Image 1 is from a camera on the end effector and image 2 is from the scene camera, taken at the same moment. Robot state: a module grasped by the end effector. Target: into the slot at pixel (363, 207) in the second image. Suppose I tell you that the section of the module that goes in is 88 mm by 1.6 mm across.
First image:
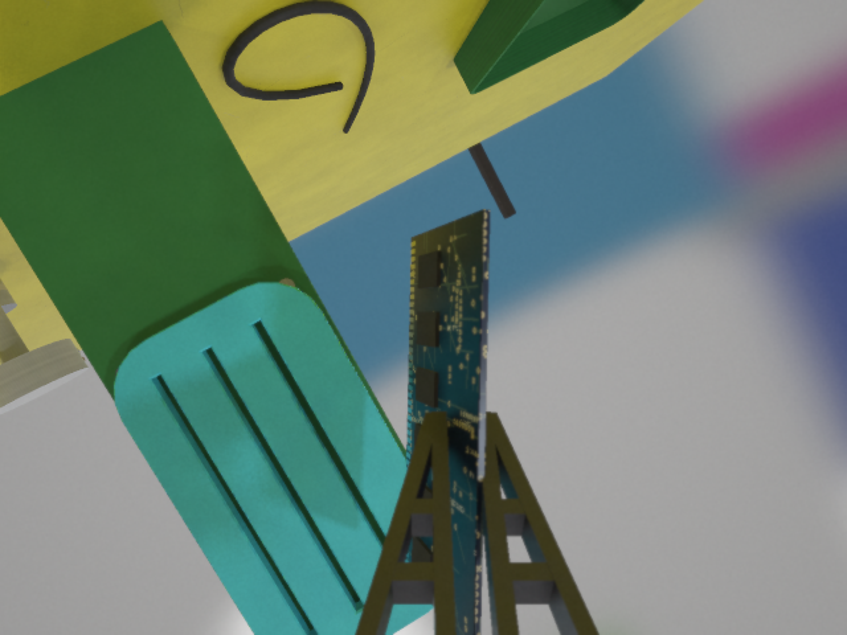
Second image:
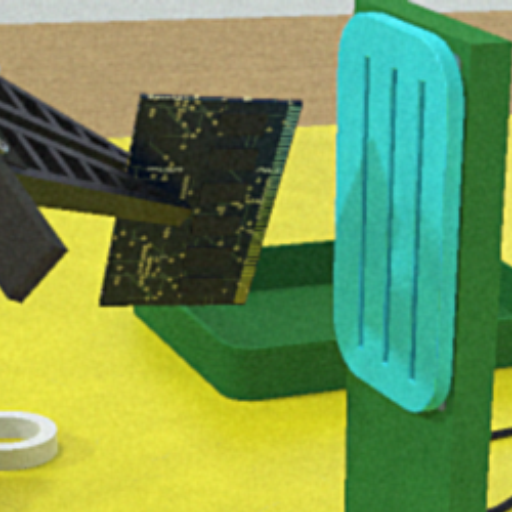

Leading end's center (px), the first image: (410, 401)
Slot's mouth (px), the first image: (332, 455)
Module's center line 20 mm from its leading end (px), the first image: (435, 413)
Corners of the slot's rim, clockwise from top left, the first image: (252, 328), (261, 323), (408, 576), (400, 581)
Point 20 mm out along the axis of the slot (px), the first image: (332, 476)
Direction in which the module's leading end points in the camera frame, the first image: [-0.32, -0.01, 0.95]
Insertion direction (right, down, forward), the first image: [-0.15, -0.04, 0.99]
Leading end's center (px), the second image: (272, 208)
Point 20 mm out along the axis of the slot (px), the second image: (303, 213)
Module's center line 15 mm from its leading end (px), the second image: (224, 207)
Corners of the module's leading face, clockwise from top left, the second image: (300, 105), (302, 109), (246, 300), (245, 297)
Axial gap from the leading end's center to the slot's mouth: 17 mm
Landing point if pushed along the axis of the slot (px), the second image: (320, 203)
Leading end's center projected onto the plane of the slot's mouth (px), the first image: (403, 391)

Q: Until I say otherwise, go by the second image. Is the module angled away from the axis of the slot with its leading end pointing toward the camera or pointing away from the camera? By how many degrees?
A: 8° toward

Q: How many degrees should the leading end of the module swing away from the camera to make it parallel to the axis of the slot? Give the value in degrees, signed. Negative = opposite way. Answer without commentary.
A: 8

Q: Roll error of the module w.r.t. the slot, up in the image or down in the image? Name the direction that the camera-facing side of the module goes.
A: Down

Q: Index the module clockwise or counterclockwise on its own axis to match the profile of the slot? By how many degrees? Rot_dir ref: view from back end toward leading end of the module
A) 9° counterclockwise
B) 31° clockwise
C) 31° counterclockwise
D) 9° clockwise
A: C

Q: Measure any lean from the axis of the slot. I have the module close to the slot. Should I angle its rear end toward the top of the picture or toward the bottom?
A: Bottom

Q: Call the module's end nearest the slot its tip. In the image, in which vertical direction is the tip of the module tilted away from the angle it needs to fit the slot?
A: Down

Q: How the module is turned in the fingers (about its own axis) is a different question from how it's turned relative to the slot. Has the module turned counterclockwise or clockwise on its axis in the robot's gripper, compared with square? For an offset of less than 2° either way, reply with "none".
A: none

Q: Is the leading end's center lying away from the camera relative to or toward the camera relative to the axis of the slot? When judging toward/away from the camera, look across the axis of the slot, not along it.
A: Away

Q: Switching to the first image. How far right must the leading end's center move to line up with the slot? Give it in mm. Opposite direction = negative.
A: -21

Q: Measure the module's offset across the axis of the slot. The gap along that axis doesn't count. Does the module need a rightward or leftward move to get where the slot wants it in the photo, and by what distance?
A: Leftward, 21 mm
